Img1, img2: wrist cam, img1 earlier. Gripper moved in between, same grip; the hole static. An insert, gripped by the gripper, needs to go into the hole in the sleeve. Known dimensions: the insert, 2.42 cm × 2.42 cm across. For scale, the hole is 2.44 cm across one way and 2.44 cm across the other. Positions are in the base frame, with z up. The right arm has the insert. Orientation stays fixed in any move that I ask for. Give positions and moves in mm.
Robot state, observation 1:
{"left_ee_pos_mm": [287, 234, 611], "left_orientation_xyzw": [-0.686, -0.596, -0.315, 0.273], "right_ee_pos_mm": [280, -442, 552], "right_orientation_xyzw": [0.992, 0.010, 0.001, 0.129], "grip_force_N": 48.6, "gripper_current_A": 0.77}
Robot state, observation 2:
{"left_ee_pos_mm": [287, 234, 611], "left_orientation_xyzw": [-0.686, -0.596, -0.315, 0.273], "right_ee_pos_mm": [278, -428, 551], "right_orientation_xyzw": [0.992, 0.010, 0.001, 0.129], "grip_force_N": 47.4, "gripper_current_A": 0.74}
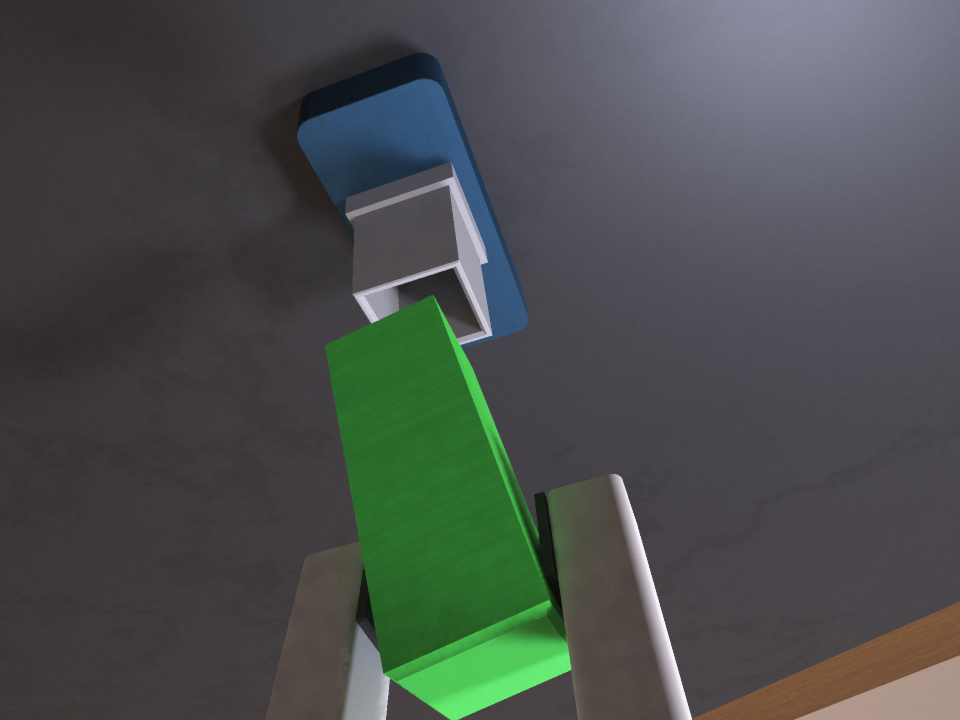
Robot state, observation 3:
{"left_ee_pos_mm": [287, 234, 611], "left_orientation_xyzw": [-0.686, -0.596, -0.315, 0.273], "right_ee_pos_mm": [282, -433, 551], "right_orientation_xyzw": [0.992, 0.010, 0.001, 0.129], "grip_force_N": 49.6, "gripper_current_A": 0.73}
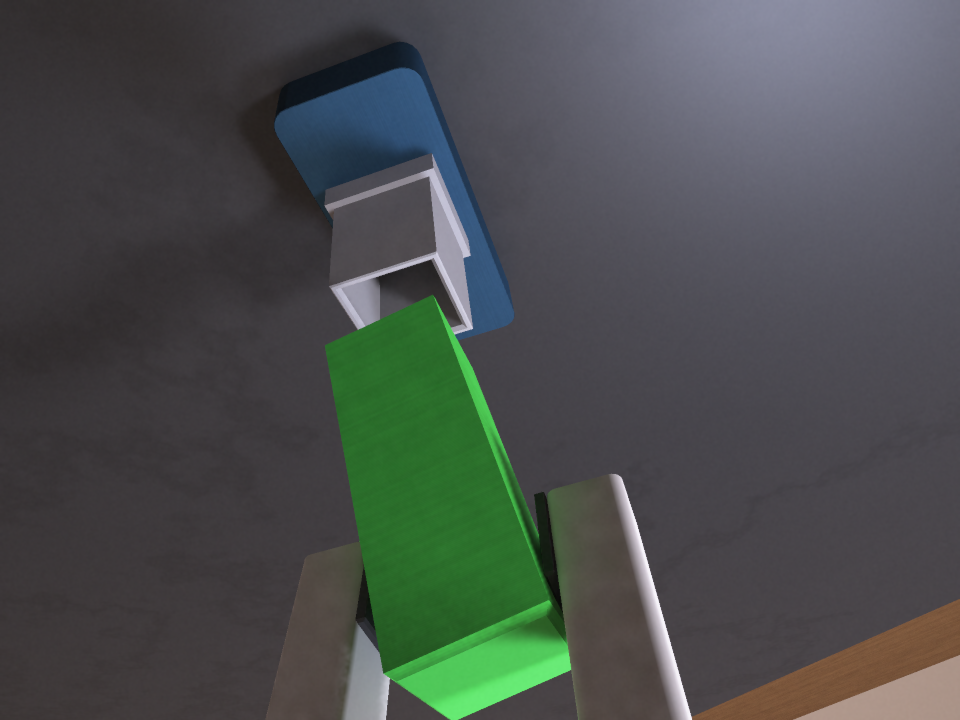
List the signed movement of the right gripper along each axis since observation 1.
[2, 9, -1]
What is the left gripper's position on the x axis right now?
287
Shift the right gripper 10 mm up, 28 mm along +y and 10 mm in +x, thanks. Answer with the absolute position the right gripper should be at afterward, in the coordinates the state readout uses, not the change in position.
[292, -405, 561]
